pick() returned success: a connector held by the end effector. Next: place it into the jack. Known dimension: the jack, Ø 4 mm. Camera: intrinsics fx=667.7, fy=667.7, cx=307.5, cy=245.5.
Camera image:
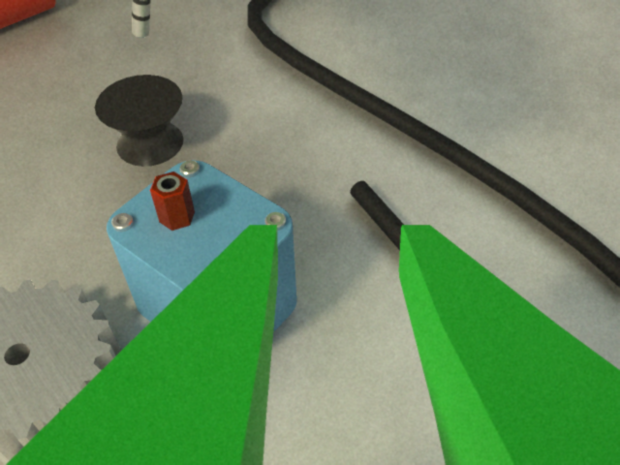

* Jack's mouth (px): (168, 183)
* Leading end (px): (140, 34)
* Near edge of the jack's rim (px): (169, 189)
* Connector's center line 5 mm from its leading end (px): (141, 12)
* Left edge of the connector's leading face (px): (134, 34)
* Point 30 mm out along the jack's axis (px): (143, 89)
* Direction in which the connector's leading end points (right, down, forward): [-0.21, 0.63, 0.75]
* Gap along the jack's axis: 44 mm
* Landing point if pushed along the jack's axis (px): (177, 185)
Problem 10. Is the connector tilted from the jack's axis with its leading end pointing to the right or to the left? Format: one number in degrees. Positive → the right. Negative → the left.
-13
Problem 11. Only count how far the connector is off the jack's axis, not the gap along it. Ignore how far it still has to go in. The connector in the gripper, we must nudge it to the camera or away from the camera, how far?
Away from the camera, 1 mm.
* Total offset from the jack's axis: 2 mm
